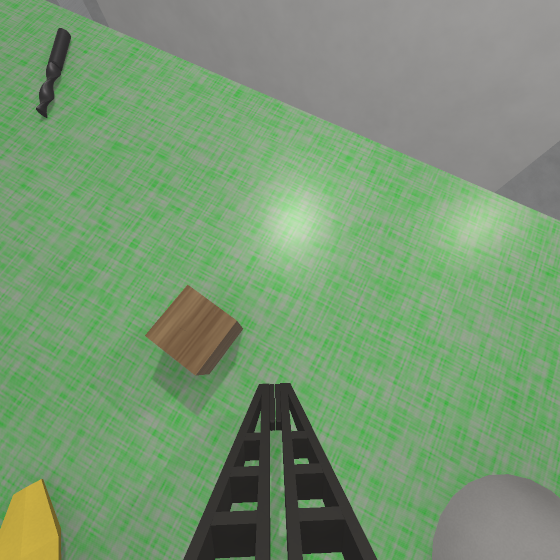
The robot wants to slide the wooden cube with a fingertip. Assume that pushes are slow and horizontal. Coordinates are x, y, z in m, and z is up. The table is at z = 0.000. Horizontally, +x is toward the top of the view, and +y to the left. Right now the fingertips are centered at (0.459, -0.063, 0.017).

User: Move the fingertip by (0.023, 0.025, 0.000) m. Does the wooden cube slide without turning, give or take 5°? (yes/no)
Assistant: no

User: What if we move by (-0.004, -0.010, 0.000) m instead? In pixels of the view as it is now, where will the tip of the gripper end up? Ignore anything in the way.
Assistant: (298, 397)

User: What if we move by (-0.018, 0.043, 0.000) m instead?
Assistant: (167, 436)

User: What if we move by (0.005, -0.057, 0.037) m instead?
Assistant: (459, 378)

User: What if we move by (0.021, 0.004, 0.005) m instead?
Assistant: (264, 335)
